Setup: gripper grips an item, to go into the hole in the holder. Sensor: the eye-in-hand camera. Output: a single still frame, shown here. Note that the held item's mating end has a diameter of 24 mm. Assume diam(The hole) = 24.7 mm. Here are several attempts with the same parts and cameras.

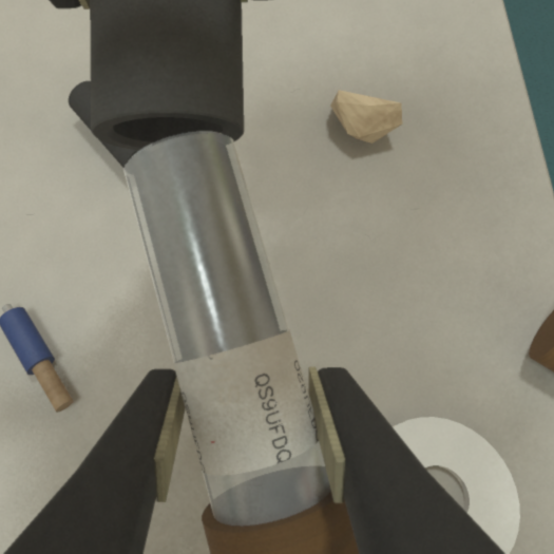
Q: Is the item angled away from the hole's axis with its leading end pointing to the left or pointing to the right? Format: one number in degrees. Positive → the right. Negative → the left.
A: -14
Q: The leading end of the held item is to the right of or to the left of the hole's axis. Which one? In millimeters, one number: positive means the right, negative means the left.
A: 2
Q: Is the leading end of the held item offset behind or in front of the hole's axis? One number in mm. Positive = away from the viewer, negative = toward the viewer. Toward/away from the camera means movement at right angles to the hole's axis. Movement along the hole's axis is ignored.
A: -6
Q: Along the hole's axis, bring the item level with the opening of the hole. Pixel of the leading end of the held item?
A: x=178, y=127

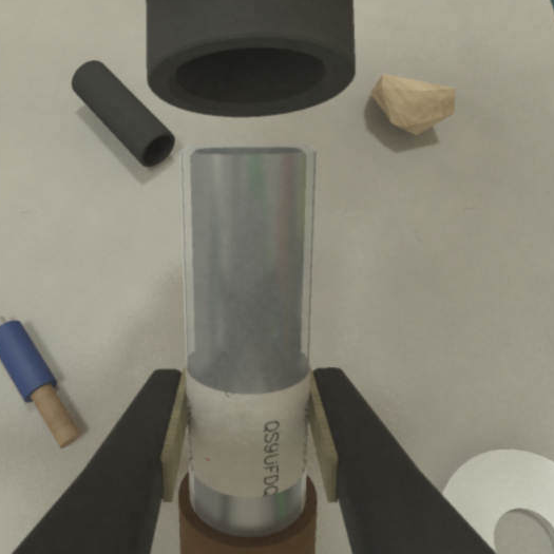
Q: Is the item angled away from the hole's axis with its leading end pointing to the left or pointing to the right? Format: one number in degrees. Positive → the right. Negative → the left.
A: 1
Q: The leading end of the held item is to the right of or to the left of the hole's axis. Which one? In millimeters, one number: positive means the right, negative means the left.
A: -1
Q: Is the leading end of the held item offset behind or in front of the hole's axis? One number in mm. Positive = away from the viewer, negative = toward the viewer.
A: 5
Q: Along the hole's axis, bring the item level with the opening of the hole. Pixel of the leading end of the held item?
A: x=247, y=97

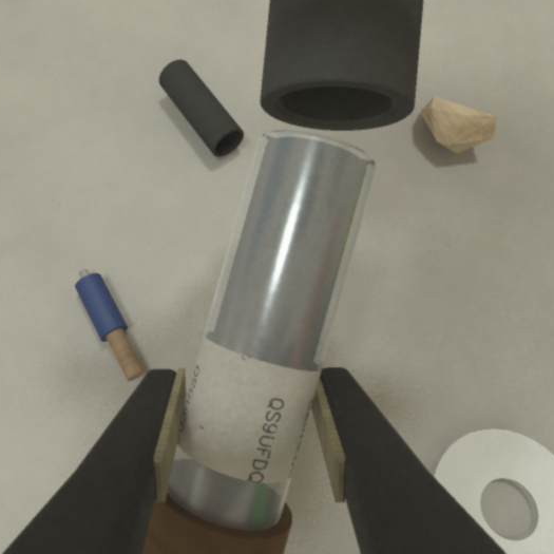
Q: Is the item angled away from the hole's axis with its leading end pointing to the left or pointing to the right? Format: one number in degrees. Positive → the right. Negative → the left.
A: 10
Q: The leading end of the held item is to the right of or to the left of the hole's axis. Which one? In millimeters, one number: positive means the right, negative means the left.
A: -3
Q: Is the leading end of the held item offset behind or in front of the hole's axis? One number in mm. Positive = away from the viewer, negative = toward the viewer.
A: -13
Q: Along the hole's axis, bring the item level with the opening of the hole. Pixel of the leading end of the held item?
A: x=323, y=86

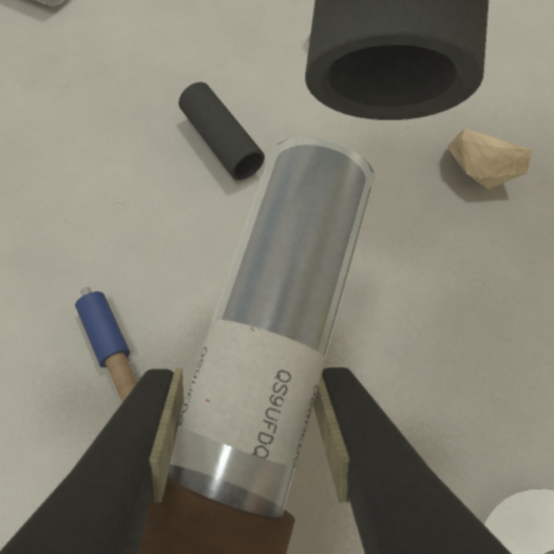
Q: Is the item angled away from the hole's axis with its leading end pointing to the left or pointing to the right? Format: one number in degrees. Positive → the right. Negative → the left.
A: 9
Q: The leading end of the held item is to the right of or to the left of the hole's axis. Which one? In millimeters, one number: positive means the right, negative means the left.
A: -12
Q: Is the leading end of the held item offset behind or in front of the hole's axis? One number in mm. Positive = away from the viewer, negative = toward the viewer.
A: 12
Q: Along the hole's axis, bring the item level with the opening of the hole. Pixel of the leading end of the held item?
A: x=328, y=109

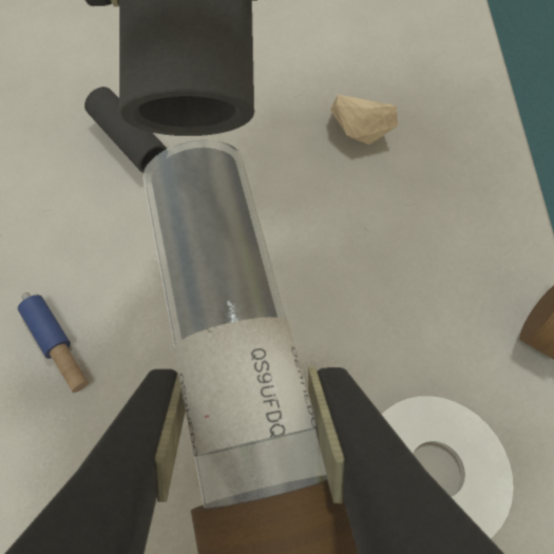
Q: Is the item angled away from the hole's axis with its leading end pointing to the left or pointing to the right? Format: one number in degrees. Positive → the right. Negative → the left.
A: -10
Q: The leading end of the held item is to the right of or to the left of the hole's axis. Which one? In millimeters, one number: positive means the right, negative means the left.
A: 1
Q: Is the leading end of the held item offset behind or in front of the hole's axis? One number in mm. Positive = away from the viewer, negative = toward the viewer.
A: -7
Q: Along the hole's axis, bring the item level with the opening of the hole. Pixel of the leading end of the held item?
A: x=192, y=106

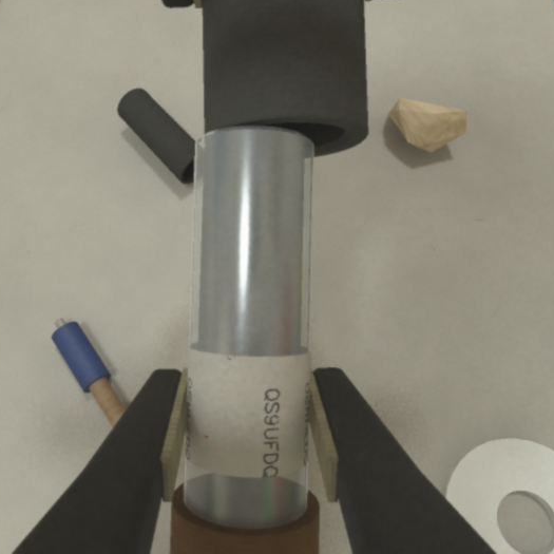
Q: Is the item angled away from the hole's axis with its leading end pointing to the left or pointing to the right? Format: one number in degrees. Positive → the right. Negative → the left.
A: 3
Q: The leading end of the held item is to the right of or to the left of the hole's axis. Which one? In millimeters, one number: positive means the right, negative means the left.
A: -6
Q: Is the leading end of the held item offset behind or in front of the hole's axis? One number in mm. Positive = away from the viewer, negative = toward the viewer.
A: -4
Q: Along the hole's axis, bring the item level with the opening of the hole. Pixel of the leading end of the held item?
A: x=254, y=138

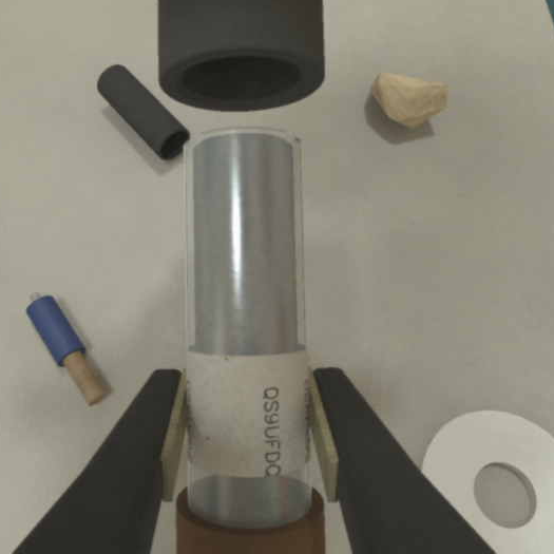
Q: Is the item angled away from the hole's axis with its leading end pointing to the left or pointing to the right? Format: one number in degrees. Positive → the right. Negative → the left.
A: 0
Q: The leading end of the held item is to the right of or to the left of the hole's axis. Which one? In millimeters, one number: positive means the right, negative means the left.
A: 0
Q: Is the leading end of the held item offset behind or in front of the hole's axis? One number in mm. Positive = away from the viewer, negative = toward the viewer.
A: 0
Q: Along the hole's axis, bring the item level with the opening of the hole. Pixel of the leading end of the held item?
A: x=241, y=85

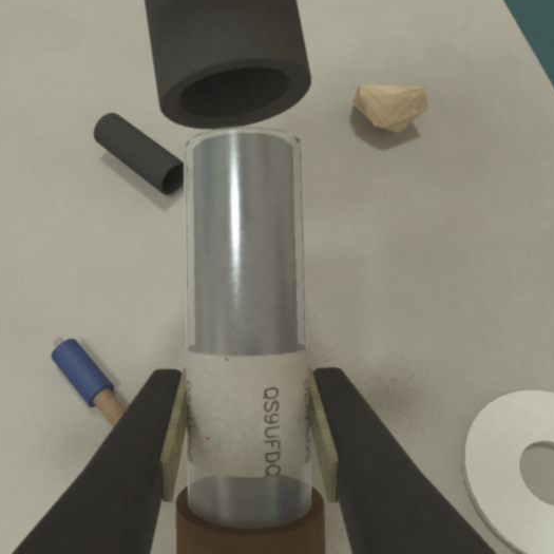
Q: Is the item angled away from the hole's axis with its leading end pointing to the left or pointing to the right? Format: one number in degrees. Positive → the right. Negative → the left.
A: 8
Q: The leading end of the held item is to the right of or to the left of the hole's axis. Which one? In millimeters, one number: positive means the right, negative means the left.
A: 0
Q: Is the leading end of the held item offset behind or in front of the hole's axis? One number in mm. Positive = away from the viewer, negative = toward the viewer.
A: -7
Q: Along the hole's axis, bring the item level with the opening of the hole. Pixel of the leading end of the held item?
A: x=232, y=84
